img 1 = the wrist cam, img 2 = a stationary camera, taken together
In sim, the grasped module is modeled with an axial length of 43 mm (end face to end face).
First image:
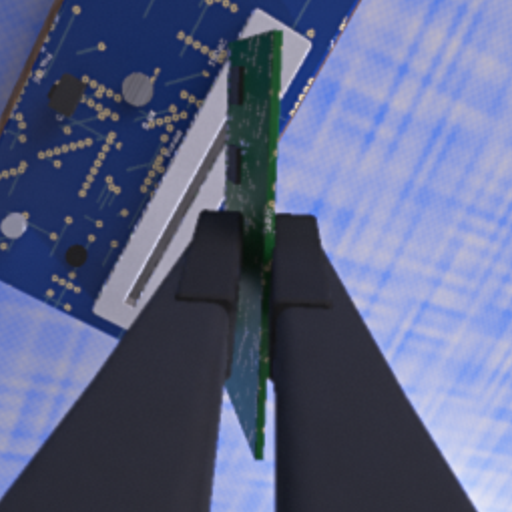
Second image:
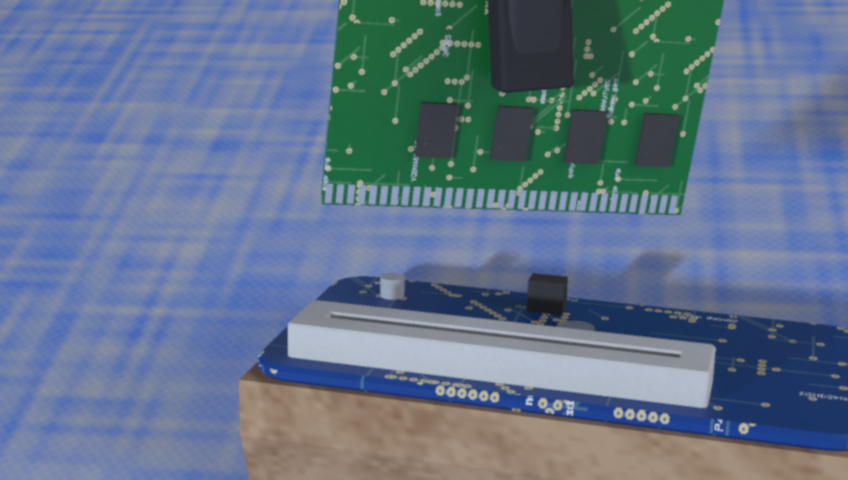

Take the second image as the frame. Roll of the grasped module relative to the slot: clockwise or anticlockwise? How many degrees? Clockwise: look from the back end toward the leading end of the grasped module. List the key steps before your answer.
Across its leading end, its midline runs from (328, 203) to (672, 213)
Matched to the slot, that would run from (336, 173) to (684, 245)
So it's rolled about 28° anticlockwise
Answer: 28° anticlockwise
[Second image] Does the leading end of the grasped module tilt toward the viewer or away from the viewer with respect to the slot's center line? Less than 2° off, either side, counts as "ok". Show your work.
Leading end at (505, 208)
20 mm back along its center line: (521, 105)
If it were straight, that would be at (509, 102)
The difference has a component of 1.9 px toward the viewer
At about 1.11 px/mm, that's 1.9 / 1.11 = 1.7 mm
Its back end leans asin(1.7 / 20) = 5° that way, so its leading end points away from the viewer
Answer: away
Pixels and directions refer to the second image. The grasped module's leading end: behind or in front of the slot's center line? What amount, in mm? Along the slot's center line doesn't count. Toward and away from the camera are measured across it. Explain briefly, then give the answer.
Leading end at (505, 208), slot at (498, 333)
Gap along the axis ≈ 27.3 mm
Pushed straight in, it lands at (500, 346)
Its miss has a component of 12.7 px toward the viewer
Scale that way ≈ 1.88 px/mm
Offset = 12.7 / 1.88 = 6.8 mm
Answer: 6.8 mm in front
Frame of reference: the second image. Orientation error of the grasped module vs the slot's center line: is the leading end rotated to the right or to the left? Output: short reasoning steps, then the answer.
Leading end at (505, 208)
20 mm back along its center line: (521, 105)
If it were straight, that would be at (509, 102)
The difference has a component of 11.4 px to the right
At about 5.57 px/mm, that's 11.4 / 5.57 = 2.0 mm
Its back end leans asin(2.0 / 20) = 6° that way, so its leading end points to the left
Answer: left
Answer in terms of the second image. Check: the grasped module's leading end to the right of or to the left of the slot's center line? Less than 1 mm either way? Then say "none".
none
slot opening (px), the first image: (195, 185)
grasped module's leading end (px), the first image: (227, 218)
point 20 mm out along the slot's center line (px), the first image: (195, 203)
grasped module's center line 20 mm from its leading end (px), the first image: (243, 235)
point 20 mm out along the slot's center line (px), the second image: (502, 236)
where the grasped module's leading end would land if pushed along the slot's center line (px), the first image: (223, 191)
